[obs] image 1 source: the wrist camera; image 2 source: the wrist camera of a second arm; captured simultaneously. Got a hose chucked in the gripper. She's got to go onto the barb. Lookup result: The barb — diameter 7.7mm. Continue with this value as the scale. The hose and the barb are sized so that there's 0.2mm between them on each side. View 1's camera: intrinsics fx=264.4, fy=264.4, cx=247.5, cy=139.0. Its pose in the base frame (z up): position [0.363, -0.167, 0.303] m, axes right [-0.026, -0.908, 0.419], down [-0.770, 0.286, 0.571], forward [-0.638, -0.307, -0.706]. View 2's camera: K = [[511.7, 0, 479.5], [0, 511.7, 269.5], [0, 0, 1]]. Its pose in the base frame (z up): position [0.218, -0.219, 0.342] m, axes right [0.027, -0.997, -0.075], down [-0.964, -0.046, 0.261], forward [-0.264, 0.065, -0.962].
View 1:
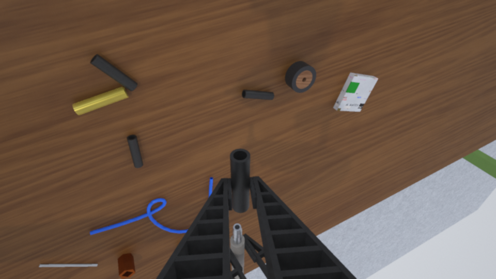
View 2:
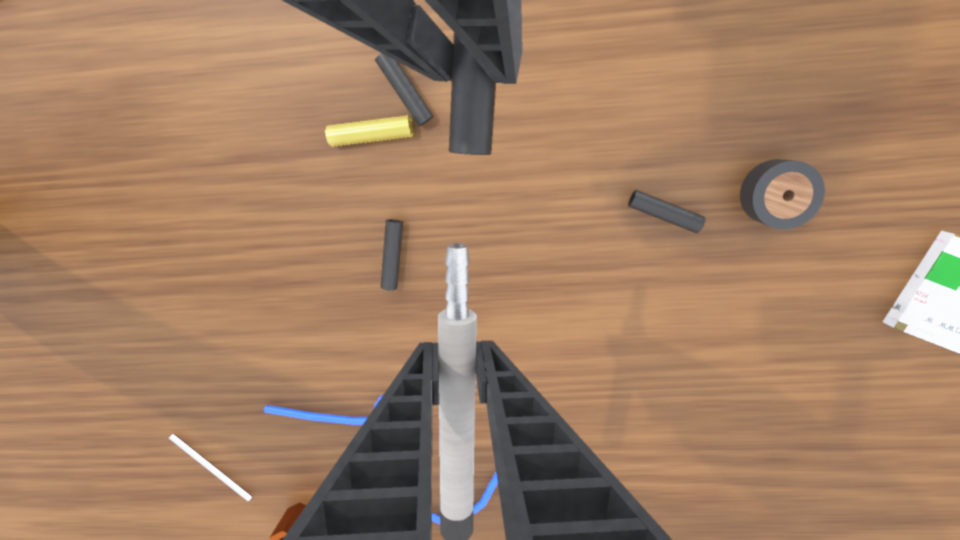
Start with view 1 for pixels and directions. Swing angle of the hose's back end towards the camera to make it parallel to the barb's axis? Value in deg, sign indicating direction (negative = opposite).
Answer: 6.1

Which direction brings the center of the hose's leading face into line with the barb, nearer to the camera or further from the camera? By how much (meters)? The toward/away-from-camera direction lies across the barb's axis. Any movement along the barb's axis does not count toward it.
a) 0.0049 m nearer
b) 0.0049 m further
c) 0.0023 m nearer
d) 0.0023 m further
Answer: c

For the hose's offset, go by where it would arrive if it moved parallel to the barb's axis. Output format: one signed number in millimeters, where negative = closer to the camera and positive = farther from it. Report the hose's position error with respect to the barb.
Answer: 2.3

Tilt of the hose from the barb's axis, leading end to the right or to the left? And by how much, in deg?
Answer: Right, 0.4°
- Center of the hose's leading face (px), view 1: [240, 206]
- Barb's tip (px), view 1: [237, 227]
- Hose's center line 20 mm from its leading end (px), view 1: [240, 186]
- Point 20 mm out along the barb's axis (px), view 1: [236, 213]
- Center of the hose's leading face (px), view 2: [470, 153]
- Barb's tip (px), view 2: [457, 245]
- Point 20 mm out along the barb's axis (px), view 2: [457, 177]
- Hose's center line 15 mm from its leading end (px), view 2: [473, 95]
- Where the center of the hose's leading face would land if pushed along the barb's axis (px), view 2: [469, 244]
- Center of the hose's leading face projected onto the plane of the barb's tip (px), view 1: [240, 224]
